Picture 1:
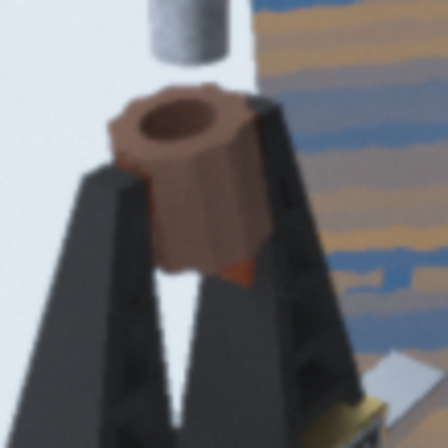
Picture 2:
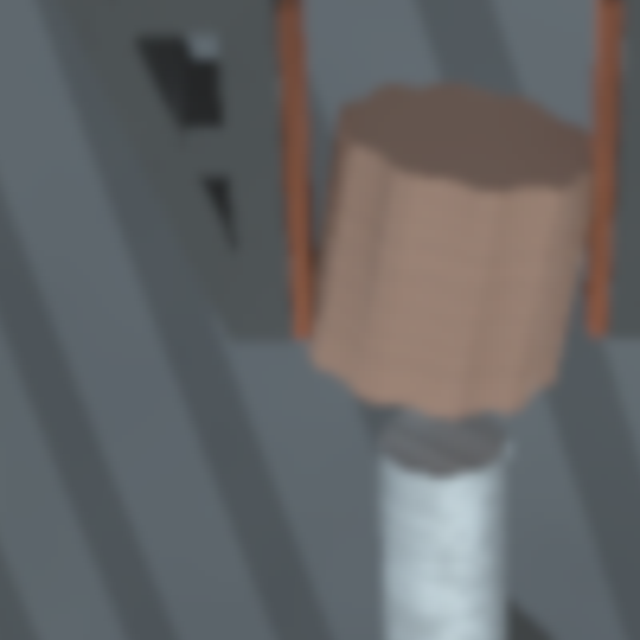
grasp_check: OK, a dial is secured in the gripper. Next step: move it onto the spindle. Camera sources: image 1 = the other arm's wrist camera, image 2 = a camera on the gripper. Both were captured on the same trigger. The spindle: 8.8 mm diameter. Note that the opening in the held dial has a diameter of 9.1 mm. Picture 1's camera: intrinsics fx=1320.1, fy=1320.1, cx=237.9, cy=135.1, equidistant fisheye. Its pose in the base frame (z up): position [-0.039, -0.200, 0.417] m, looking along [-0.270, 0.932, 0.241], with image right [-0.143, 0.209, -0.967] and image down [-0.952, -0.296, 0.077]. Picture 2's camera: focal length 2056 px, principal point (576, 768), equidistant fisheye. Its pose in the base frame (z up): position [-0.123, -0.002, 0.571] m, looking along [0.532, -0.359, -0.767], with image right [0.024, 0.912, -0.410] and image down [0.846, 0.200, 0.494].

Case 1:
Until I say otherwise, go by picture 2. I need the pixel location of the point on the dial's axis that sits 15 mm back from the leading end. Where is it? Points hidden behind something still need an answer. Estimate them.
(469, 145)
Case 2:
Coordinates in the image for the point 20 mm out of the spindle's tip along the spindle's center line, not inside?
(441, 187)
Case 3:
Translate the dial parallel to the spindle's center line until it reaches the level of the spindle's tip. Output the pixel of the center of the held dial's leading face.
(431, 450)
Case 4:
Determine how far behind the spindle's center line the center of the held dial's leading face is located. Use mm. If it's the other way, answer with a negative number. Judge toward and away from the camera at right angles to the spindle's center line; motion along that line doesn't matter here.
-1.1
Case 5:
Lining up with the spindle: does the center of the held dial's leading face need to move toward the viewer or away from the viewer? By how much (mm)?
Away, 1.1 mm
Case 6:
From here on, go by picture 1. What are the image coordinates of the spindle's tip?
(190, 51)
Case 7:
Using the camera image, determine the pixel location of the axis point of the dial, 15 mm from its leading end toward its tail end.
(201, 228)
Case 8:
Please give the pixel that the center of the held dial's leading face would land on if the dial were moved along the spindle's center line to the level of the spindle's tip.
(177, 51)
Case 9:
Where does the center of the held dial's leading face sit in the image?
(178, 119)
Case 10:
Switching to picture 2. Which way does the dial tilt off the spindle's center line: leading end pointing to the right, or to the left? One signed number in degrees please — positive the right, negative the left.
-10
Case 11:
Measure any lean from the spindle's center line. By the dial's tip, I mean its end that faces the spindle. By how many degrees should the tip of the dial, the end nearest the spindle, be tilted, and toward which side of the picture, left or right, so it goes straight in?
10° to the right
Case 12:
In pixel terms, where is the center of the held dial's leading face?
(430, 350)
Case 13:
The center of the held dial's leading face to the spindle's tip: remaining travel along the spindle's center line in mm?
8.3 mm
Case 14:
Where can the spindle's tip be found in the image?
(443, 440)
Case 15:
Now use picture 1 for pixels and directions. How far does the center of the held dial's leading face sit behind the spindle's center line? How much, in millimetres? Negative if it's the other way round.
0.1
